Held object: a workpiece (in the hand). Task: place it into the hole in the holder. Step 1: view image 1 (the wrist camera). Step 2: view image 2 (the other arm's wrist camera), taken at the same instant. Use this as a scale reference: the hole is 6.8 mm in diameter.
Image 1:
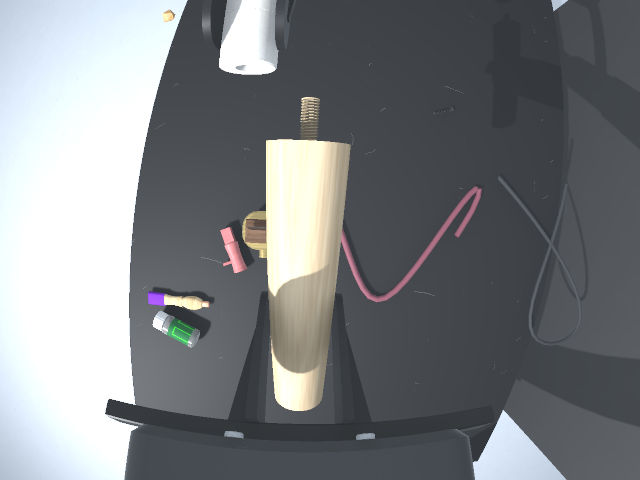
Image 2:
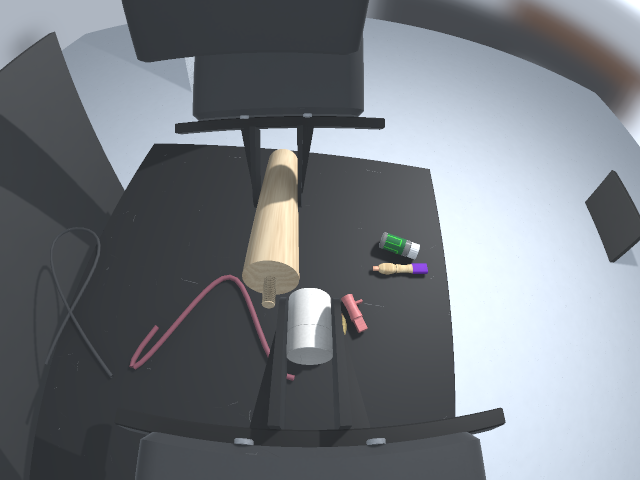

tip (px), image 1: (310, 98)
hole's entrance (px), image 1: (247, 68)
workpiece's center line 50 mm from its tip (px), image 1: (303, 251)
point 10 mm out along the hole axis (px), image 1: (245, 102)
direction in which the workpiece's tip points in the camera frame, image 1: [0.05, -0.96, -0.26]
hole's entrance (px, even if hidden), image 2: (309, 299)
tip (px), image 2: (268, 305)
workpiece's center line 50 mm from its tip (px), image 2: (275, 225)
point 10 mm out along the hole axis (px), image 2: (309, 278)
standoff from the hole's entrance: 0.0058 m
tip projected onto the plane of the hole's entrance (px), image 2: (267, 316)
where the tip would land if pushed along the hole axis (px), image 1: (312, 81)

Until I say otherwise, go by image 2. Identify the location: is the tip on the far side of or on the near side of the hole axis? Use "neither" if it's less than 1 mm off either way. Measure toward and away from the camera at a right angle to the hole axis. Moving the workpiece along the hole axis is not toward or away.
far side

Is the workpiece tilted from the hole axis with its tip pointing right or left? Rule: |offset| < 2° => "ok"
ok

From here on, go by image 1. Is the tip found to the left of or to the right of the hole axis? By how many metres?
right, 0.0192 m
